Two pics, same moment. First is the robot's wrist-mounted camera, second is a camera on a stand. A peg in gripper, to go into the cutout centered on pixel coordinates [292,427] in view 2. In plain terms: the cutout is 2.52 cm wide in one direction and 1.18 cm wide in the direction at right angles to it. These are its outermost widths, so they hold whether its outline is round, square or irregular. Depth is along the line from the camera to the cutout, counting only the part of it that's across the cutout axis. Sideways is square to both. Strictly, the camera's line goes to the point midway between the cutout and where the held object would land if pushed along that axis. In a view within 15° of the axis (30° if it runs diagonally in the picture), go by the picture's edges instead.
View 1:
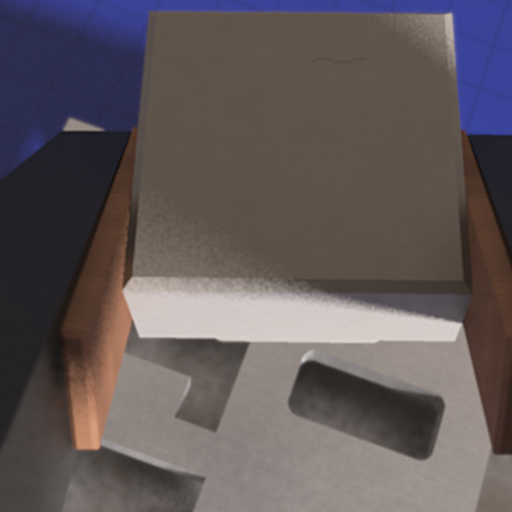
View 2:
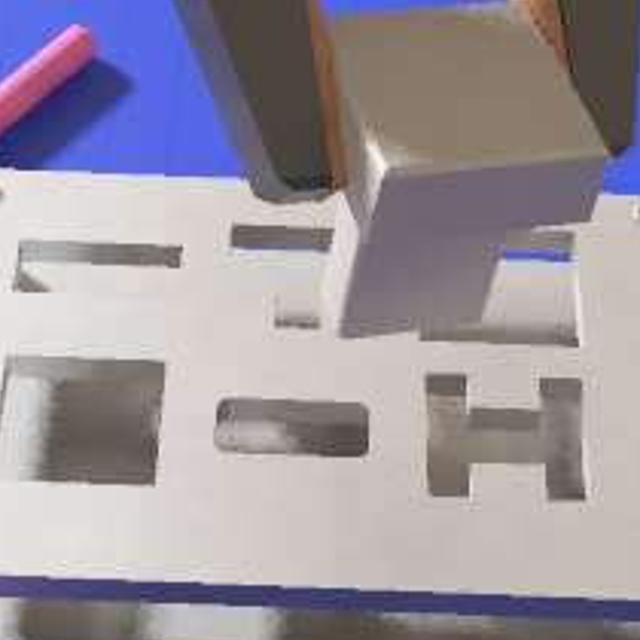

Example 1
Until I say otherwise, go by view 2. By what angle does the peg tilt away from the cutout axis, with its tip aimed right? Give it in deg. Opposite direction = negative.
-6
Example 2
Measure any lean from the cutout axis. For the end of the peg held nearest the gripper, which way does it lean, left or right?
right
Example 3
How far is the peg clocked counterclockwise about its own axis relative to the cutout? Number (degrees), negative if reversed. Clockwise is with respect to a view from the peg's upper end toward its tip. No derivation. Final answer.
+18
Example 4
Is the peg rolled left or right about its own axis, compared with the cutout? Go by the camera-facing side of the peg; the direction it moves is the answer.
right
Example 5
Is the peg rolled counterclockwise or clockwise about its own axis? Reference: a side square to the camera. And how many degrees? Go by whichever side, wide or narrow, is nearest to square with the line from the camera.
counterclockwise, 28°
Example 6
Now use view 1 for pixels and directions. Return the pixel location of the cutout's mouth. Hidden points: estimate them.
[367, 404]
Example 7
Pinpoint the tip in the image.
[297, 308]
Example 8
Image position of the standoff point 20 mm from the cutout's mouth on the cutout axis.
[389, 369]
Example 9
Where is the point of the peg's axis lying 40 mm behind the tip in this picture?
[298, 172]
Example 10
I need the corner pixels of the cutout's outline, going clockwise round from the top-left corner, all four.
[306, 346], [448, 397], [429, 464], [284, 411]
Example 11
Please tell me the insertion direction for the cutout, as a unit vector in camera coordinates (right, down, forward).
[-0.09, 0.44, 0.89]
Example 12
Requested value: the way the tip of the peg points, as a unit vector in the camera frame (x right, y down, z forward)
[0.01, 0.47, 0.88]
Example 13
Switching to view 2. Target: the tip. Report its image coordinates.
[401, 310]
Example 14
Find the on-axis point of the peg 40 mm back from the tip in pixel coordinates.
[449, 118]
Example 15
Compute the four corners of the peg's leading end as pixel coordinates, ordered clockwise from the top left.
[325, 298], [458, 282], [476, 322], [341, 339]
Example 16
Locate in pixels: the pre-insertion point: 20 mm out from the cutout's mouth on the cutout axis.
[296, 344]
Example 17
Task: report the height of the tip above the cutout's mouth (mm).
29 mm
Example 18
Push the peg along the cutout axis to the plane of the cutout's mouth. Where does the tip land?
[389, 433]
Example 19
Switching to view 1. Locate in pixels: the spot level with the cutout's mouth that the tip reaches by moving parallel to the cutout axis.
[278, 368]
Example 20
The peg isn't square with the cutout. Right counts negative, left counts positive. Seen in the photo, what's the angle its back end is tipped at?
6°
